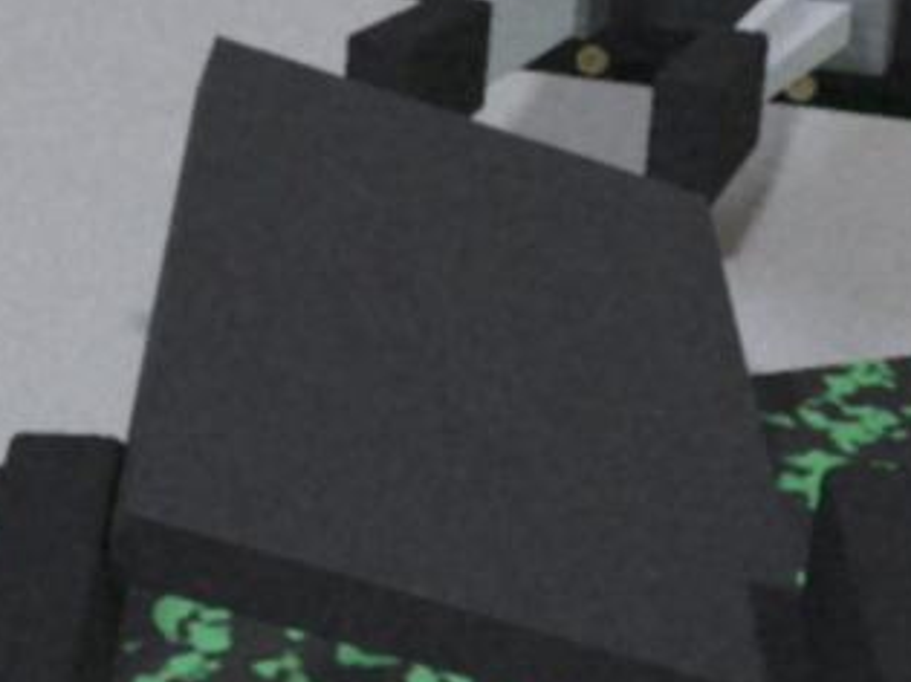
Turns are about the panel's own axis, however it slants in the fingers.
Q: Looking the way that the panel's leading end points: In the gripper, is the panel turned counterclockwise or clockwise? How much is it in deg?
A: Clockwise, 17.5°
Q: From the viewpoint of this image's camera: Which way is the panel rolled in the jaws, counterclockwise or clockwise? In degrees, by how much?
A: Clockwise, 17.5°
